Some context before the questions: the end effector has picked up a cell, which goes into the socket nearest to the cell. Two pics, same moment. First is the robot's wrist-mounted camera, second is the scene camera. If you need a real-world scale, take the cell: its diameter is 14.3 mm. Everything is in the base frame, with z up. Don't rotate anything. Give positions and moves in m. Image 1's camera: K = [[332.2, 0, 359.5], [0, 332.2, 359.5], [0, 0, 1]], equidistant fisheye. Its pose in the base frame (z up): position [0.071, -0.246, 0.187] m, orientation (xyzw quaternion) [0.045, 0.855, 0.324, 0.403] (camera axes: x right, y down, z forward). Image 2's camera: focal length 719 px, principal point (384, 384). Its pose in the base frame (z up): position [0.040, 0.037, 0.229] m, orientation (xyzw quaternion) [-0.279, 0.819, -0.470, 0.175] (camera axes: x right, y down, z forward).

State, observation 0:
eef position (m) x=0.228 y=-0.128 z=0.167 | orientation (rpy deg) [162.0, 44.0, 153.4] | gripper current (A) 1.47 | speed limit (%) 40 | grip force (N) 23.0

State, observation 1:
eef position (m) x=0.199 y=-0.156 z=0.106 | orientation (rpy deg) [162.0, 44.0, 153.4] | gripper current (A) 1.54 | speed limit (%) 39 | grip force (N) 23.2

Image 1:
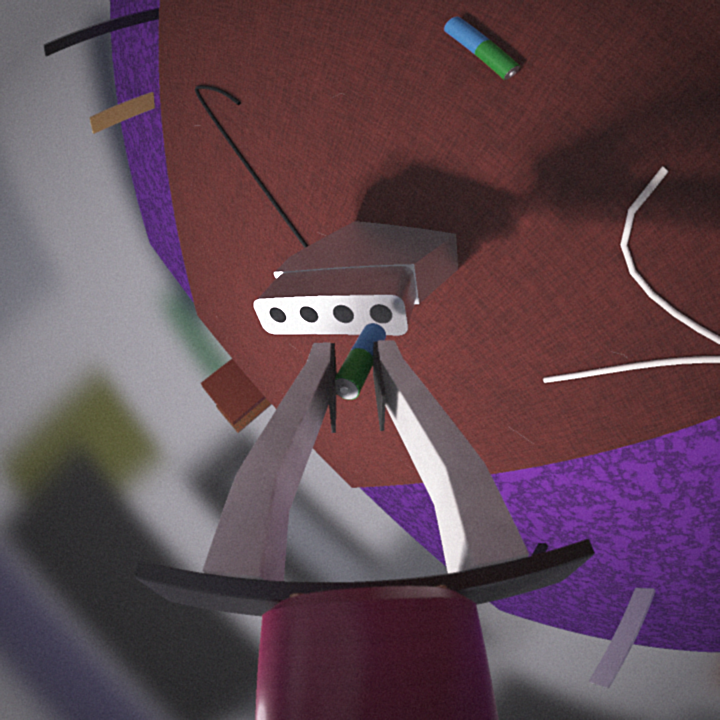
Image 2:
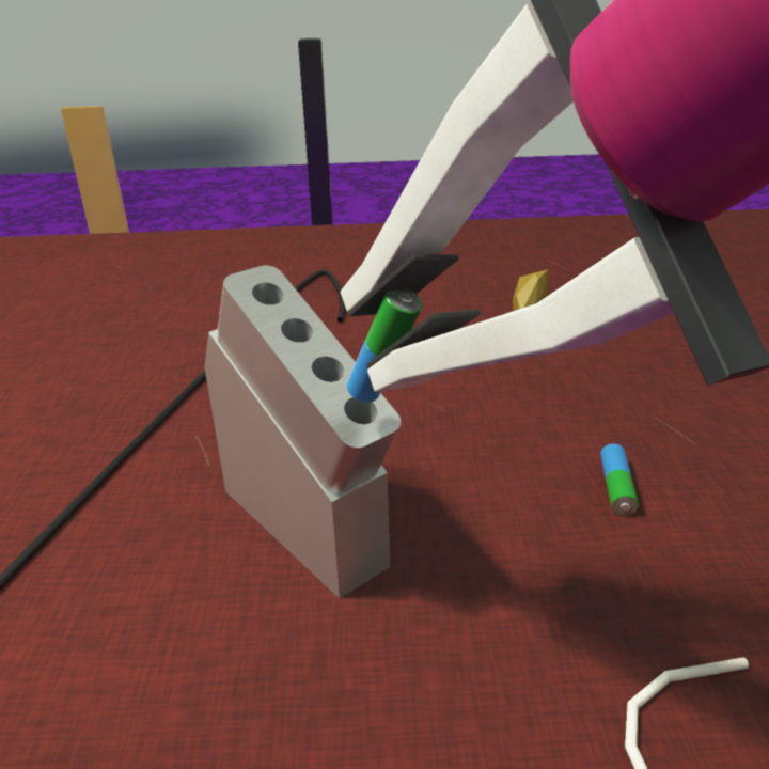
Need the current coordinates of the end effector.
x=0.199 y=-0.156 z=0.106

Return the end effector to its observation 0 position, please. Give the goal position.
x=0.228 y=-0.128 z=0.167

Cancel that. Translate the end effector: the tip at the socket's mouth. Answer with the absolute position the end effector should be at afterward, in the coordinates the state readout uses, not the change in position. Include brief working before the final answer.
Now at x=0.199 y=-0.156 z=0.106
Move by x=0.005 y=-0.004 z=-0.014
x: 0.199 + 0.005 = 0.204
y: -0.156 - 0.004 = -0.160
z: 0.106 - 0.014 = 0.092
Answer: x=0.204 y=-0.160 z=0.092

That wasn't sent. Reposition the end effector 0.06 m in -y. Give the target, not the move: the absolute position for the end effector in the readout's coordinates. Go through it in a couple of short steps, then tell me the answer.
Now at x=0.199 y=-0.156 z=0.106
Move by x=0.000 y=-0.060 z=0.000
x: 0.199 + 0.000 = 0.199
y: -0.156 - 0.060 = -0.216
z: 0.106 + 0.000 = 0.106
Answer: x=0.199 y=-0.216 z=0.106
